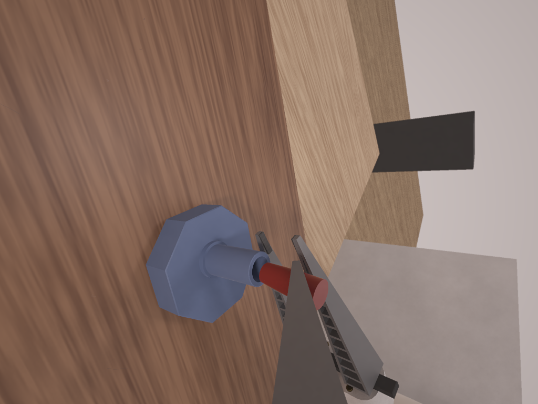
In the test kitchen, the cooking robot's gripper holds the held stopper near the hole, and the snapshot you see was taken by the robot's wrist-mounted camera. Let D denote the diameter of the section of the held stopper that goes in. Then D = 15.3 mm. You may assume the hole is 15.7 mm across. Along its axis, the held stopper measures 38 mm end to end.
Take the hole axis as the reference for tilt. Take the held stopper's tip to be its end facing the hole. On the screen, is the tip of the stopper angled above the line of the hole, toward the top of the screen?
Yes

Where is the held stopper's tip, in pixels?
(265, 272)

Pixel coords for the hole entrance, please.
(260, 269)

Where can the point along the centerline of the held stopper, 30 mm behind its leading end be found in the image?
(308, 289)

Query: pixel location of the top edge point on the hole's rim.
(263, 256)

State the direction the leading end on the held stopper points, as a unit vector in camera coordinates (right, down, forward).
[-0.77, -0.15, 0.62]

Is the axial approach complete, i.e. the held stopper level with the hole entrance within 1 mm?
no

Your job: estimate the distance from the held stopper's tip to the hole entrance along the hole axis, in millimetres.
5 mm

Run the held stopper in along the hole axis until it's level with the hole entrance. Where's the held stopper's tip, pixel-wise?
(260, 271)

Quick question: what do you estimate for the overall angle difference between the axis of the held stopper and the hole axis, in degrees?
7°
